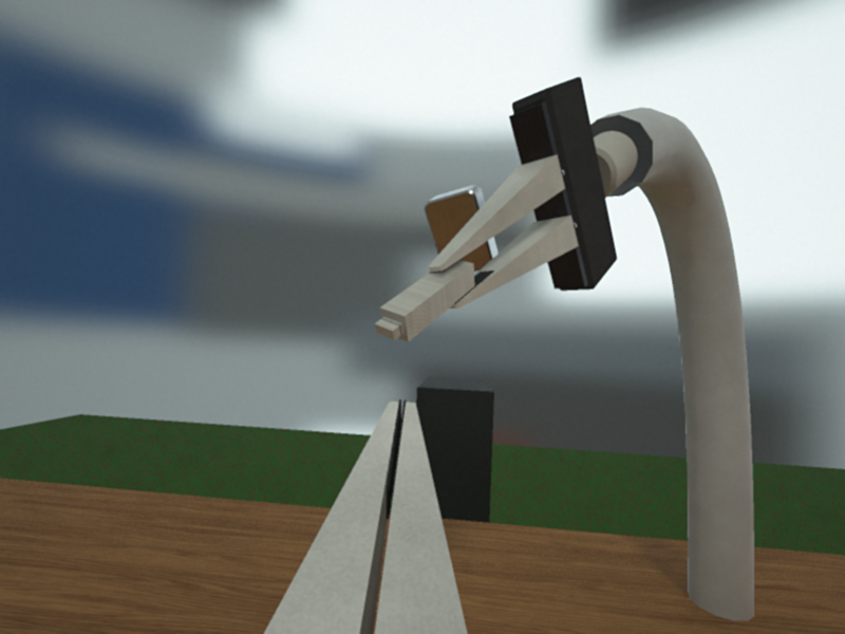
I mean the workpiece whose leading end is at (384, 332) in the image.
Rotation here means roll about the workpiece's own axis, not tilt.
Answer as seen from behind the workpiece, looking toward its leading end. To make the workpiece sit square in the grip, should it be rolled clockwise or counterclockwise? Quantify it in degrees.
18° clockwise

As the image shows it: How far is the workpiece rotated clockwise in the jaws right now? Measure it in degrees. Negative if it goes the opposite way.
18

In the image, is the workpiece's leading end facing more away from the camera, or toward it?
toward
